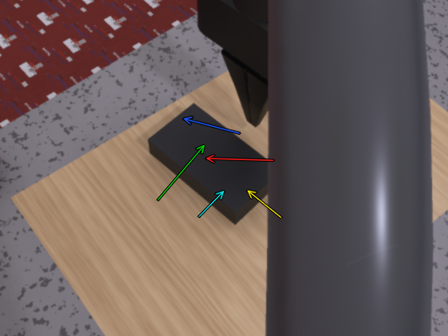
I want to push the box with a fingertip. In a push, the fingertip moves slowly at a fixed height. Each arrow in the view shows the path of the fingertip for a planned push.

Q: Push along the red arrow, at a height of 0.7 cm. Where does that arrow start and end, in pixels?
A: From (273, 160) to (206, 158)

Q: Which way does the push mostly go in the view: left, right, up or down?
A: left

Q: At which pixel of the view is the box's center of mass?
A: (213, 161)

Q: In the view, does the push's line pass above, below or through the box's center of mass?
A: Through it

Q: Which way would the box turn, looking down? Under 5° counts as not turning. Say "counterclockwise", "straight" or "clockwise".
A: straight
